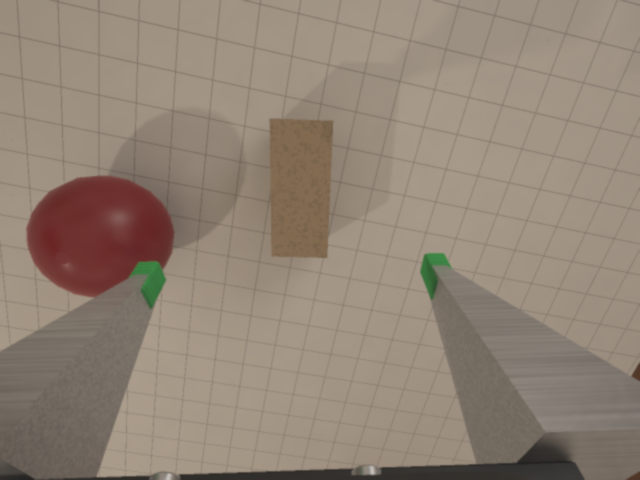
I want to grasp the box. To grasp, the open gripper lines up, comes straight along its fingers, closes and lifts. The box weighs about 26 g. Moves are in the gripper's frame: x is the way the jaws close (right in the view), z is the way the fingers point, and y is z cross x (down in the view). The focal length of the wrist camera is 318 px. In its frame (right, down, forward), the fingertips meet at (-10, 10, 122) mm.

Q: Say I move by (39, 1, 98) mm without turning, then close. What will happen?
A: A finger hits the box on the way in.

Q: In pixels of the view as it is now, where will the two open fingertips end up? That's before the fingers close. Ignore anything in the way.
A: (282, 162) and (439, 158)

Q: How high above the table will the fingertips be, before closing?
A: 13 mm

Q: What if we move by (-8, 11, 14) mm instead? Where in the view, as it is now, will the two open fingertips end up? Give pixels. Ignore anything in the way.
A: (164, 268) and (391, 261)

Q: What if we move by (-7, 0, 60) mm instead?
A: (191, 193) and (377, 188)
